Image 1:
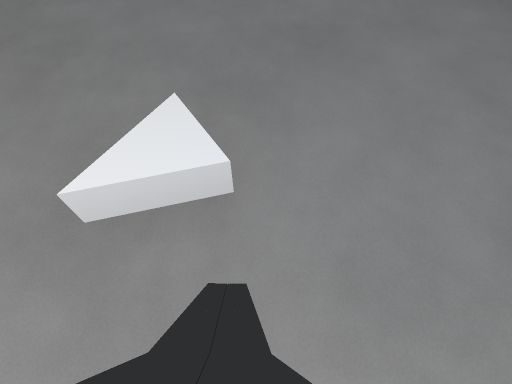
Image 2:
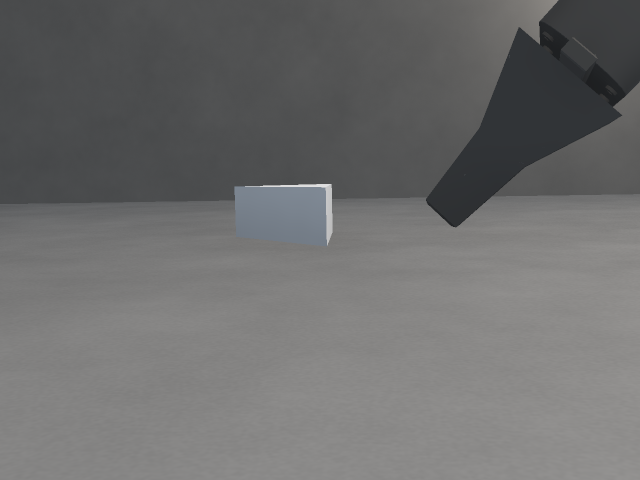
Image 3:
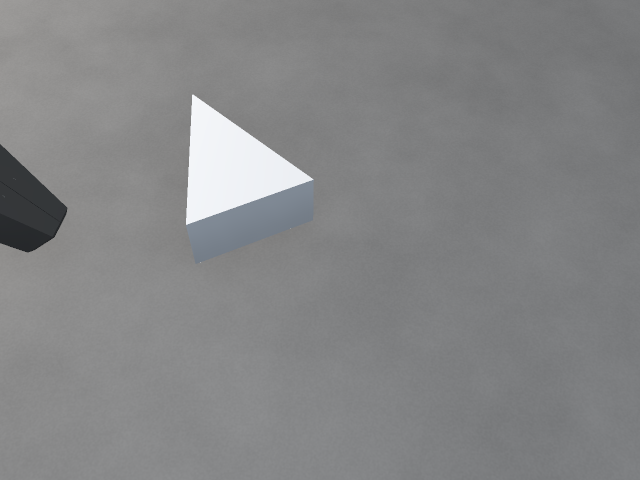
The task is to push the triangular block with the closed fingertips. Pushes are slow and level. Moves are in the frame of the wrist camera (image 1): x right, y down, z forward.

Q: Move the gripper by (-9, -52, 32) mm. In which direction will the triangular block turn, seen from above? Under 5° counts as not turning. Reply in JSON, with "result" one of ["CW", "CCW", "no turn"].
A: {"result": "CCW"}
